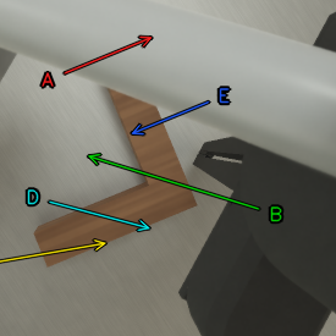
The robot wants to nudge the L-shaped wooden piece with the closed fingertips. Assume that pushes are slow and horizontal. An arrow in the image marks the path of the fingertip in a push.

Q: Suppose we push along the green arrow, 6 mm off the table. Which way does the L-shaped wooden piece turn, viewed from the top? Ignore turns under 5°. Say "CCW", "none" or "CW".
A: CW
